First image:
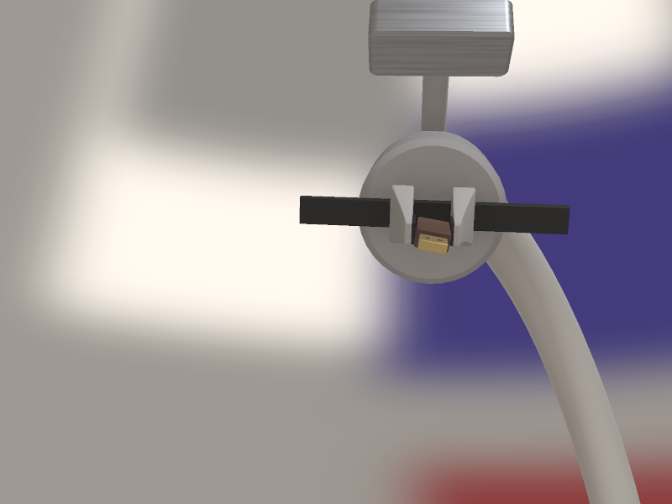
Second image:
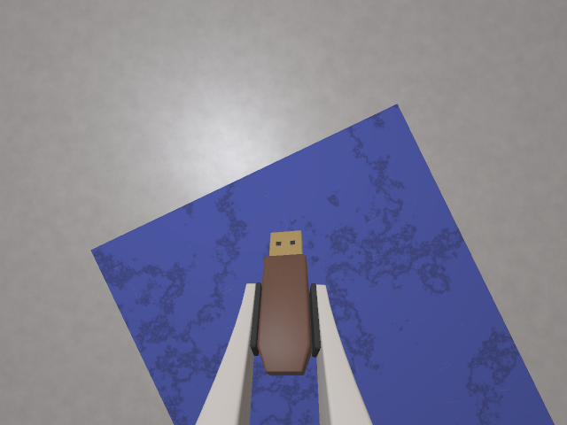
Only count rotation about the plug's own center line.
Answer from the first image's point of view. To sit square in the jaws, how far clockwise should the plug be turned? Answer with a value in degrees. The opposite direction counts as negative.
-8
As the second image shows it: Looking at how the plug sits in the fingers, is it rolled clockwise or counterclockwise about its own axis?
Counterclockwise
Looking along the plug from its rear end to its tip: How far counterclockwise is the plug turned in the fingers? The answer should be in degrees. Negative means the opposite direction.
8
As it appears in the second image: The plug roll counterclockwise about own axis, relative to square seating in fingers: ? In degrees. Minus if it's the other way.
8
